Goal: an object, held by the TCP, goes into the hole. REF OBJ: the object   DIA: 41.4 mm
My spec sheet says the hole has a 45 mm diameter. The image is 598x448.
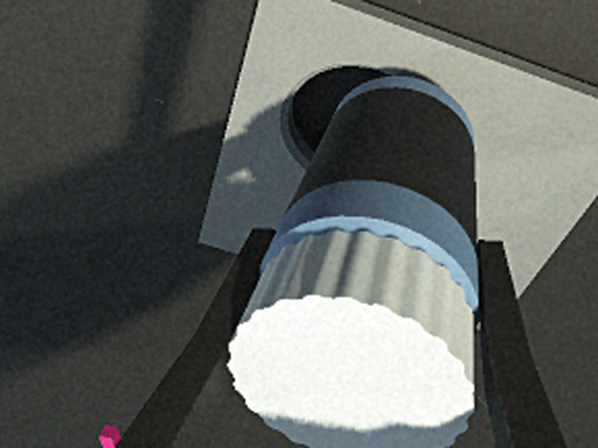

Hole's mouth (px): [356, 131]
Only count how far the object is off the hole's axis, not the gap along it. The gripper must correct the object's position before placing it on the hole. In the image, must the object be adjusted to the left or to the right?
To the left
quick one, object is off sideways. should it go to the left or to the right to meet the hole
to the left
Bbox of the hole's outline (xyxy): [286, 69, 428, 185]
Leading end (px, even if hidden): [402, 136]
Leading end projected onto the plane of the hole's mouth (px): [404, 120]
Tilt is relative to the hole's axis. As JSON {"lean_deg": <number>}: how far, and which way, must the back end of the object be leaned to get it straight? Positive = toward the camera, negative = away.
{"lean_deg": -3}
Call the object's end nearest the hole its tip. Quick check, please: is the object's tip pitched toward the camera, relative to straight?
No
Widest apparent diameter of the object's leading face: 128 px
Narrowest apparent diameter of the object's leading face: 107 px
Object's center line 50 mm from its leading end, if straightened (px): [384, 304]
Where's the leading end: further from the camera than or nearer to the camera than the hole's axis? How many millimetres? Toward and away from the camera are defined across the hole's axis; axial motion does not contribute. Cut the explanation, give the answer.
Nearer, 7.6 mm
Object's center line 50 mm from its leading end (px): [368, 290]
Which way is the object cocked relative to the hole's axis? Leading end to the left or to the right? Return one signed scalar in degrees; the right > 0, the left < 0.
4
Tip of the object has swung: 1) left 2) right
2
